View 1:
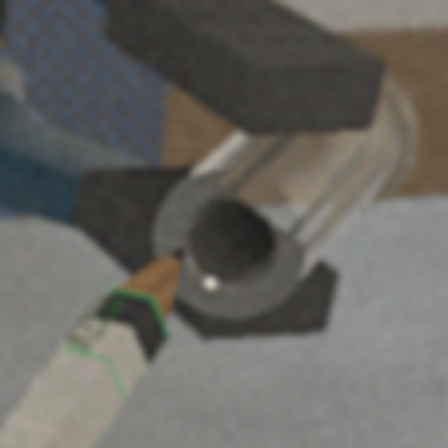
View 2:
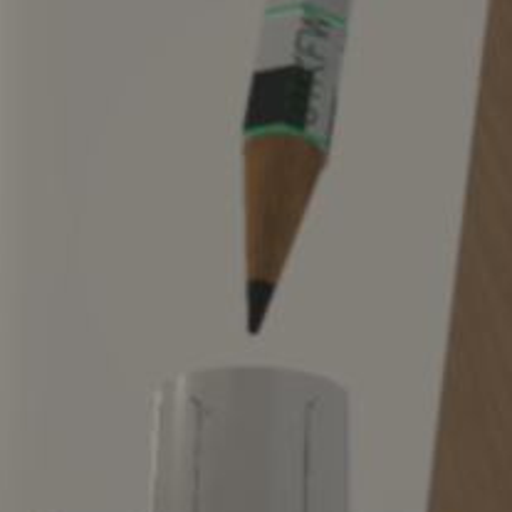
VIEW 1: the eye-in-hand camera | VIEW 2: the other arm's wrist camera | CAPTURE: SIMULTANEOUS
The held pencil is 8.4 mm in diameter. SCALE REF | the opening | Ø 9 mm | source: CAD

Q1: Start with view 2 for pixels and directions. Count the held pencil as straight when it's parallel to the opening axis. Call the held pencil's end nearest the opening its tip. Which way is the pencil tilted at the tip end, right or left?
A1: Left

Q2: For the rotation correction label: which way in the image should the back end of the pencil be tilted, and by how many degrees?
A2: Left, 8°

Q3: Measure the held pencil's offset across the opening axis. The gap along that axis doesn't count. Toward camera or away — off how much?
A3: 3.4 mm toward the camera.
